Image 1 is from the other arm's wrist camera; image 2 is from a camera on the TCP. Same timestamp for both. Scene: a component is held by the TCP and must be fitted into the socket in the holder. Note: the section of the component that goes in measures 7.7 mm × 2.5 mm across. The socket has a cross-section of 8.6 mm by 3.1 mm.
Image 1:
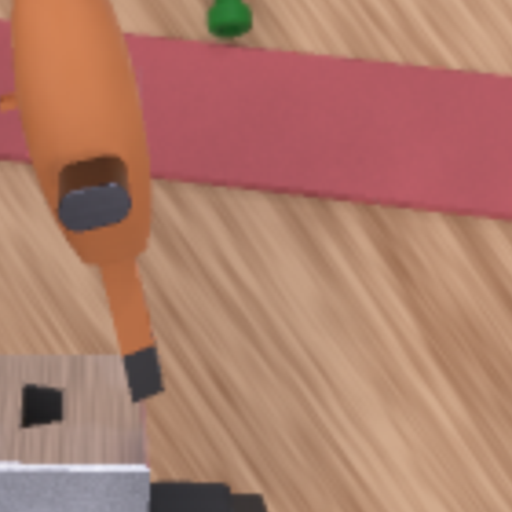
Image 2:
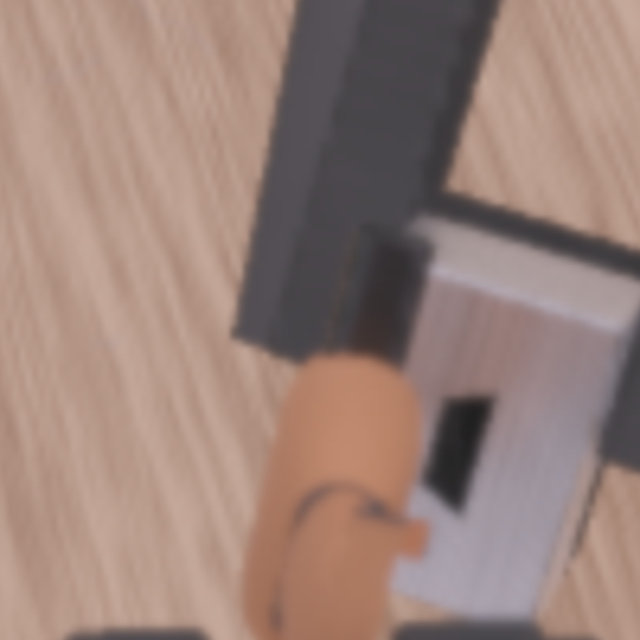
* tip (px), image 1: (147, 381)
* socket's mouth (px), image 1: (42, 405)
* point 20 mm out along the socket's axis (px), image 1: (40, 162)
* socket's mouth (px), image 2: (455, 449)
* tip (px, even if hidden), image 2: (334, 391)
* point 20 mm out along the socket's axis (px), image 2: (390, 535)
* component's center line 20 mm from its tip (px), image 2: (330, 496)
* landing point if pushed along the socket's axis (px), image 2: (345, 380)
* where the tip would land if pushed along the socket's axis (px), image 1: (146, 416)

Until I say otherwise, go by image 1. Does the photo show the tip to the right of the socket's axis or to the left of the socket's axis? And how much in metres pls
0.0083 m right

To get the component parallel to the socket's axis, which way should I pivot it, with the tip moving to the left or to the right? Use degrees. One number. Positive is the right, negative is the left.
-13

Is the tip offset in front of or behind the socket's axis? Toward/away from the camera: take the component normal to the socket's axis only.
in front

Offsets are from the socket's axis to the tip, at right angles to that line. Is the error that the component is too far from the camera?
No

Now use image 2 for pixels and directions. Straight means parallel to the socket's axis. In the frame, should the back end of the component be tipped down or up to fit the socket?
up

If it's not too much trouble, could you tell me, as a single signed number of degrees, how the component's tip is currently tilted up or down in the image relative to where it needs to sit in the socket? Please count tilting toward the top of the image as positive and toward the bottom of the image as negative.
+4°

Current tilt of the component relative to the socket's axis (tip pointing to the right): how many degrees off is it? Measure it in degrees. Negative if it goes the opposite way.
-13

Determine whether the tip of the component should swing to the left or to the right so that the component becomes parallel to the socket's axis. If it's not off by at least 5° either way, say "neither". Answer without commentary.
right

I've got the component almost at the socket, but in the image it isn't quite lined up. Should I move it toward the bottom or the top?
bottom

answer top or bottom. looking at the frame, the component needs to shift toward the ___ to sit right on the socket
bottom
